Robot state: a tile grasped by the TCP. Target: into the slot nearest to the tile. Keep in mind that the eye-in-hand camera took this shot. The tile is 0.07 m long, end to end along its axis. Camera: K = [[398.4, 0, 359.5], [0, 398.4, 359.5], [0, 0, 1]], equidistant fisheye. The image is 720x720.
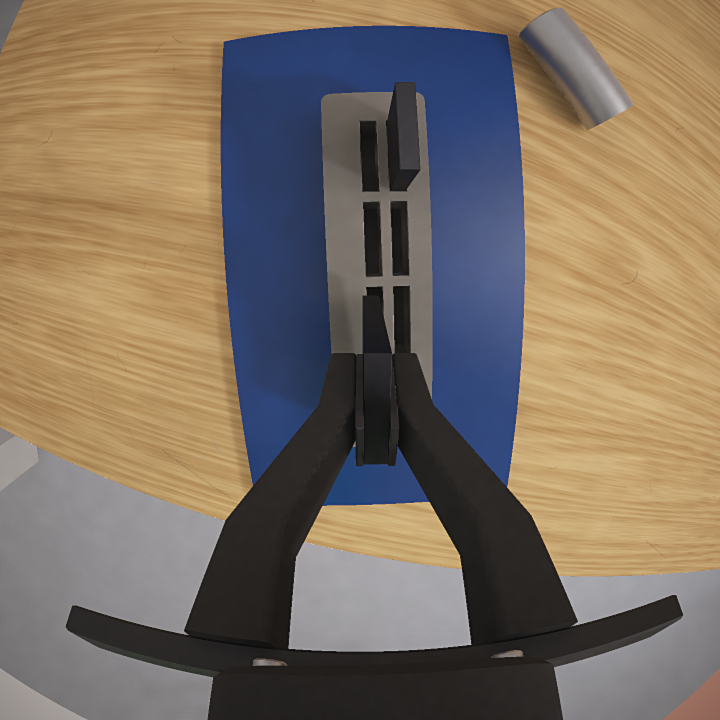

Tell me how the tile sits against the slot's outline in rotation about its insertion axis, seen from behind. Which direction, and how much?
Clockwise, 2 degrees

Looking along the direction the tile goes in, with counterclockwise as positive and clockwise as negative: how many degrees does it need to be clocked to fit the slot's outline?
2°

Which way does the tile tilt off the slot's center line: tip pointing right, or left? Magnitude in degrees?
0 degrees

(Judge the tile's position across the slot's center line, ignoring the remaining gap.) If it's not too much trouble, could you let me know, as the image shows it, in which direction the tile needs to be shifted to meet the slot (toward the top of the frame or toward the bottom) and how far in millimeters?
Toward the top of the frame, 2.5 mm

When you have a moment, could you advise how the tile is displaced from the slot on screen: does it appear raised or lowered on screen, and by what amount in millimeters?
Lowered, 2.5 mm

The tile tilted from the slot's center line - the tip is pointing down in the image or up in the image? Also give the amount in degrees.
Up, 5 degrees
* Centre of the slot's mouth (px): [375, 323]
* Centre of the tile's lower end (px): [370, 333]
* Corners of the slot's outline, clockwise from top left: [366, 287], [382, 286], [384, 359], [368, 359]
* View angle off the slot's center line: 10 degrees
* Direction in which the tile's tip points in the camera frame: [0.00, -0.35, 0.94]
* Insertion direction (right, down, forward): [0.00, -0.26, 0.97]

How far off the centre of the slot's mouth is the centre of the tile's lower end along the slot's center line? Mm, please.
Unclear from nearly end-on: roughly 3 to 21 mm. A side view would settle it.
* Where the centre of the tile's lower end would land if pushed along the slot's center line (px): [369, 329]
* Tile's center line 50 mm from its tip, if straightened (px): [374, 366]
